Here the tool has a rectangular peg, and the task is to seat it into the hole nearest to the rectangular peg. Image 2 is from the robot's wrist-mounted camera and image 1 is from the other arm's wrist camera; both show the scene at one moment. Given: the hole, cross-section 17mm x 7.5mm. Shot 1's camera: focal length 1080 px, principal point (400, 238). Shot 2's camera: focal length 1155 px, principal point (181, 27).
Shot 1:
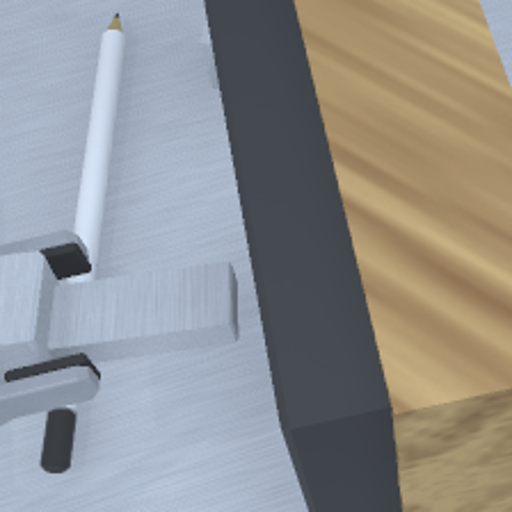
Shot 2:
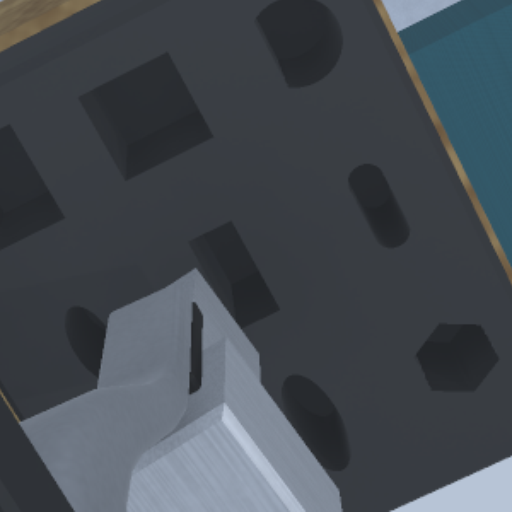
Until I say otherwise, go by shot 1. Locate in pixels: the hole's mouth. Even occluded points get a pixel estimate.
(263, 274)
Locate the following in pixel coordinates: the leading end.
(235, 301)
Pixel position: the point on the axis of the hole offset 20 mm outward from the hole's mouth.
(166, 295)
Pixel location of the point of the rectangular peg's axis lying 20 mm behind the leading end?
(140, 314)
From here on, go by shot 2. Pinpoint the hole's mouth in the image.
(234, 276)
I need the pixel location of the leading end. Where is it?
(208, 321)
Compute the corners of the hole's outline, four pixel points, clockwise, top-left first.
(187, 241), (231, 220), (280, 310), (237, 330)
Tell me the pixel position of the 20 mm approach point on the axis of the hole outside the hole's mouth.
(244, 342)
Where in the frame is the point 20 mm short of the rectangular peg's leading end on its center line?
(205, 387)
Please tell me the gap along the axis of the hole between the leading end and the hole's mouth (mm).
7.0
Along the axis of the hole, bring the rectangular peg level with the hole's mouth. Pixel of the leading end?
(206, 299)
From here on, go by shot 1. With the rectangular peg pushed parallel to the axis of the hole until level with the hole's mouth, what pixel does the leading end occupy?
(268, 294)
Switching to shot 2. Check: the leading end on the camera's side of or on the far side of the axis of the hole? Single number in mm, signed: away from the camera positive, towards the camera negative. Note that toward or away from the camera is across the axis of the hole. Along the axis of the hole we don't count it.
+3.3
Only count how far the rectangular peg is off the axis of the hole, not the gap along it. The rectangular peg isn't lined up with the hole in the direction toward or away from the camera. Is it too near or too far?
Too far
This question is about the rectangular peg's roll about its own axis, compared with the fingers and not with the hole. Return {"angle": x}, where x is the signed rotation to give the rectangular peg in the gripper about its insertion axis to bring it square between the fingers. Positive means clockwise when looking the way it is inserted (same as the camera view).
{"angle": 8}
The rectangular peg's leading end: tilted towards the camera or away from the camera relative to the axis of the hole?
away
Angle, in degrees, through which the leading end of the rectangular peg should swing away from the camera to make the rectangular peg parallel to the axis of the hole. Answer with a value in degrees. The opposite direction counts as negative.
-5
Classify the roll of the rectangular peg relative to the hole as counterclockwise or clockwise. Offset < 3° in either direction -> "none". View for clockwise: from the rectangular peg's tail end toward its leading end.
counterclockwise
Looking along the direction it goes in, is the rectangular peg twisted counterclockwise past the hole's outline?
Yes.
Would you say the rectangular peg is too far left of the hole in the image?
Yes
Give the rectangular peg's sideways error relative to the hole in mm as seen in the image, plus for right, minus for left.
-4.7 mm
